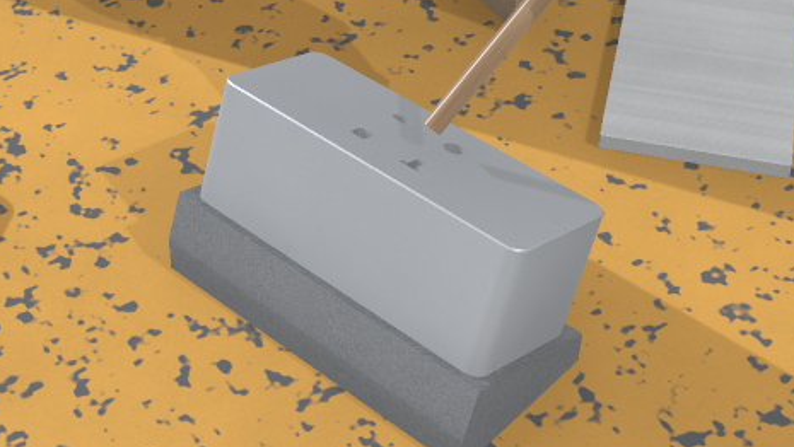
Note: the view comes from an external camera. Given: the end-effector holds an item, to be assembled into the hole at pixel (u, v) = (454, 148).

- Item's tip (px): [431, 128]
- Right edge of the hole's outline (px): [465, 152]
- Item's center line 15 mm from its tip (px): [482, 67]
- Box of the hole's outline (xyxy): [443, 143, 465, 154]
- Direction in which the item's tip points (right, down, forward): [-0.61, 0.78, 0.17]
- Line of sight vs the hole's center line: 65°
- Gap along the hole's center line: 4.8 mm
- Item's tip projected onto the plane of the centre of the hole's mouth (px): [424, 150]
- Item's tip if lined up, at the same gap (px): [461, 127]
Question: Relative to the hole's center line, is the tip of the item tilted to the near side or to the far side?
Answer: Near side
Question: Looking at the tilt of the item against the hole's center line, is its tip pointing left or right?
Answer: Left
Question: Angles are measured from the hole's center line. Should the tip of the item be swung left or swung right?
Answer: It should be swung right.
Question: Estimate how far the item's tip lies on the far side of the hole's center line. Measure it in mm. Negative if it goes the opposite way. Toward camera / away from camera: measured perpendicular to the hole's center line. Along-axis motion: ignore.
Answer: -4.3
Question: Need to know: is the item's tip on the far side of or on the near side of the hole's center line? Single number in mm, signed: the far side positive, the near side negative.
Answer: -4.3
